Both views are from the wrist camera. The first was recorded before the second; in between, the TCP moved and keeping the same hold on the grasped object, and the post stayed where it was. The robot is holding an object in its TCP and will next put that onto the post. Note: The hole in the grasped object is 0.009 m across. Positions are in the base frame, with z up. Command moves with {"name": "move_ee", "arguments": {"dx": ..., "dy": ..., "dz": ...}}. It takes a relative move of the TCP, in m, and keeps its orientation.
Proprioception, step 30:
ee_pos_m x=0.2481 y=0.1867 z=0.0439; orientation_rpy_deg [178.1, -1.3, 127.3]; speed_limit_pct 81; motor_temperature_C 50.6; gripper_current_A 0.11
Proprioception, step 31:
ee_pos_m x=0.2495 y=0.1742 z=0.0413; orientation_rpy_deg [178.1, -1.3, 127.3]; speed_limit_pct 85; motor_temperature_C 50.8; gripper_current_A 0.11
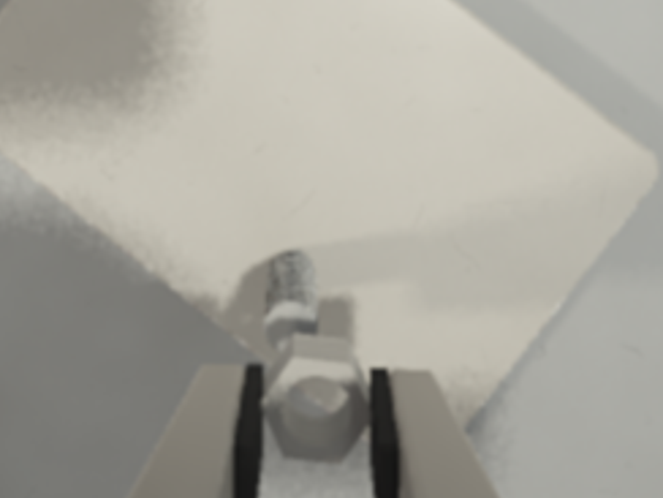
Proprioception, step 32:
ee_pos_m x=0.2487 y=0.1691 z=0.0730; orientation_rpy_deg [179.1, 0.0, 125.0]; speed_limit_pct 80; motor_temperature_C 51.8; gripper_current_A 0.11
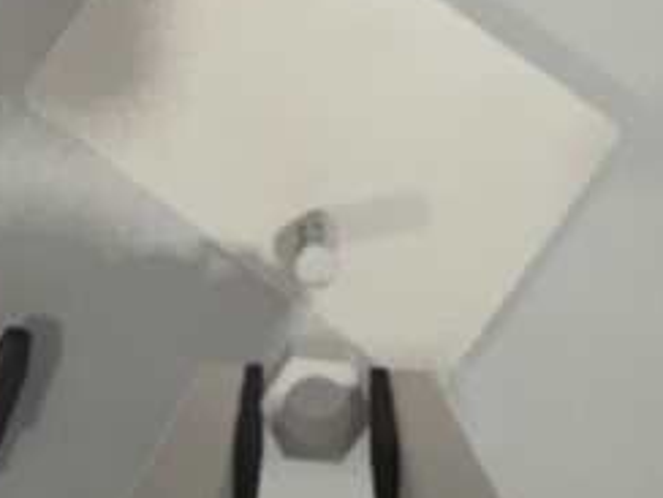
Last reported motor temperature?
51.8 C

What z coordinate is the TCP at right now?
0.0730 m

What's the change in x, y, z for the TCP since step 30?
x=0.0006 y=-0.0176 z=0.0291
